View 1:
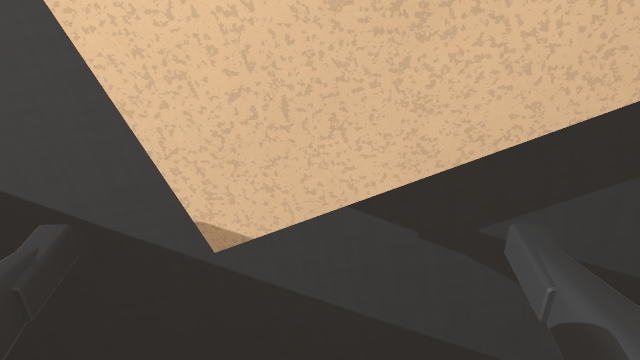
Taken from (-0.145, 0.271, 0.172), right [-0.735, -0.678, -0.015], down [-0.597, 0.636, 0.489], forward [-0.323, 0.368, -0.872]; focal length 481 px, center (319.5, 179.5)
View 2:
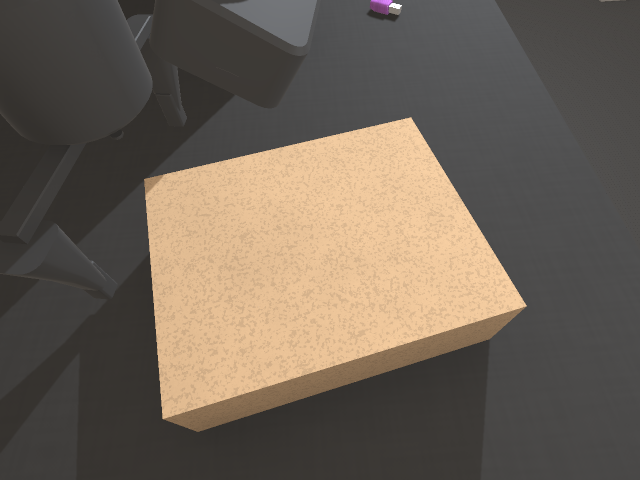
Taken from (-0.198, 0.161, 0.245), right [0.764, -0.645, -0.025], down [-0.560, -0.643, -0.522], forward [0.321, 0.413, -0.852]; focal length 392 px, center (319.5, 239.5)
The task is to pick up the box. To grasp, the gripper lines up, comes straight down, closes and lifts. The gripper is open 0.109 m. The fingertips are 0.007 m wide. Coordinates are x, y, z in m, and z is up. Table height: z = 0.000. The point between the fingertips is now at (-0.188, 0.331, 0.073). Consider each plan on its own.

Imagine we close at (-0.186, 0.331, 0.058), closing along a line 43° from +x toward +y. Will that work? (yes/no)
no

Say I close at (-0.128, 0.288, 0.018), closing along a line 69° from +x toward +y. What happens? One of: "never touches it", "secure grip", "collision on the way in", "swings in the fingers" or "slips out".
collision on the way in

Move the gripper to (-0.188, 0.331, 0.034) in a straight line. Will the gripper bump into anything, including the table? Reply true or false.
false

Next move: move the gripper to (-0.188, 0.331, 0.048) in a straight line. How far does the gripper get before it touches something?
All the way

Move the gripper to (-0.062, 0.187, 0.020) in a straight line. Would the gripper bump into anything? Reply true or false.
true
